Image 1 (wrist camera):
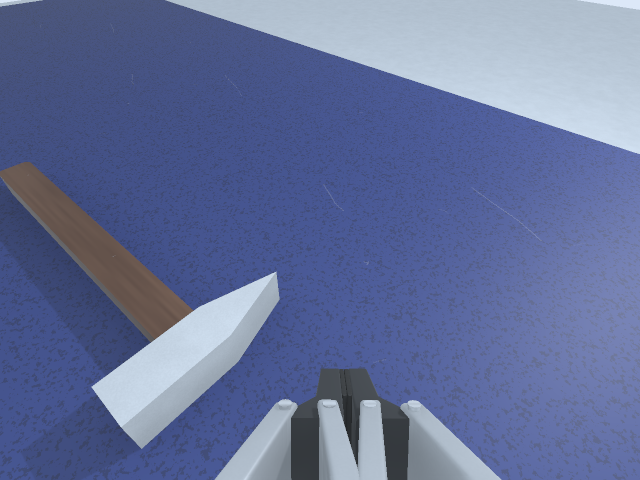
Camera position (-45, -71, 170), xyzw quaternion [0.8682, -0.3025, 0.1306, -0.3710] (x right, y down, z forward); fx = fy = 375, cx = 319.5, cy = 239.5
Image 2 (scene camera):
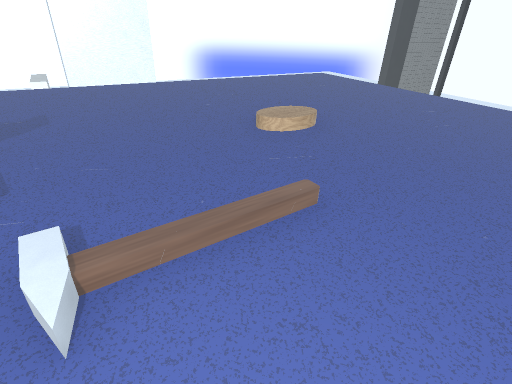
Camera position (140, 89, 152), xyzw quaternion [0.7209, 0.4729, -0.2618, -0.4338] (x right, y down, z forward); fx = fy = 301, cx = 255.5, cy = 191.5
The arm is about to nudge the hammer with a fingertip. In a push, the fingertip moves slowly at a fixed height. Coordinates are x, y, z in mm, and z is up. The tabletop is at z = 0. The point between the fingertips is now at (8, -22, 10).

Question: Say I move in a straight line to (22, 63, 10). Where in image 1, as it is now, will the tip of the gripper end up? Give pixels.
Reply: (265, 263)

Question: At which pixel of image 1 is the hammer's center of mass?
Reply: (174, 336)

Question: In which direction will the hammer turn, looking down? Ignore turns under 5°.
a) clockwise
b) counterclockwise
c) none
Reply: b
